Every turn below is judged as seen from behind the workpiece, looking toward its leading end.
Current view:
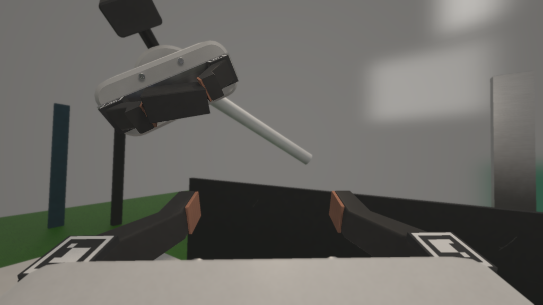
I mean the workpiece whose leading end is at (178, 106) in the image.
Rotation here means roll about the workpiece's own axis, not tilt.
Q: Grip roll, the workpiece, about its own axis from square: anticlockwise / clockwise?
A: Anticlockwise
